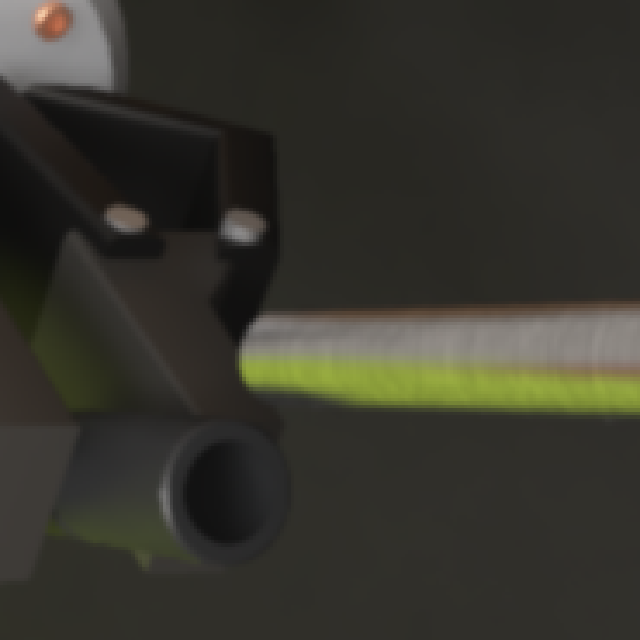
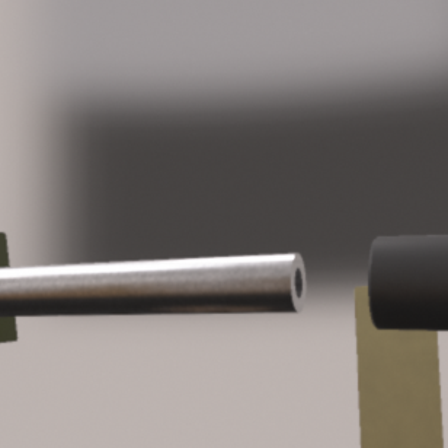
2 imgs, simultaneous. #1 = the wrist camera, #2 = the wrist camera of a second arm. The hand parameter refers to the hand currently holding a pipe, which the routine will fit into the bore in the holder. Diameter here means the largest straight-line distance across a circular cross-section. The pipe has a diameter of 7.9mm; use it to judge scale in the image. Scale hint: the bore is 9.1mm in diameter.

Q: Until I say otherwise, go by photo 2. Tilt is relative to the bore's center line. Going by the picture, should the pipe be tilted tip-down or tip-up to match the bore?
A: tip-down
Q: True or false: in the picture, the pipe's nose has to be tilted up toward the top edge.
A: False
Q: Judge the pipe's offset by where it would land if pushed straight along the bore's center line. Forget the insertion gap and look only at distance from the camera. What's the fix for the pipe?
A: Move it away from the camera.
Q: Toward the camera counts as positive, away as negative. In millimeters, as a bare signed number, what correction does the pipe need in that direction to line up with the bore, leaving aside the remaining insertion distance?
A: -11.6
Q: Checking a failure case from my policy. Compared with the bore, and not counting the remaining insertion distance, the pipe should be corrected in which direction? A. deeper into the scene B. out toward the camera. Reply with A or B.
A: A
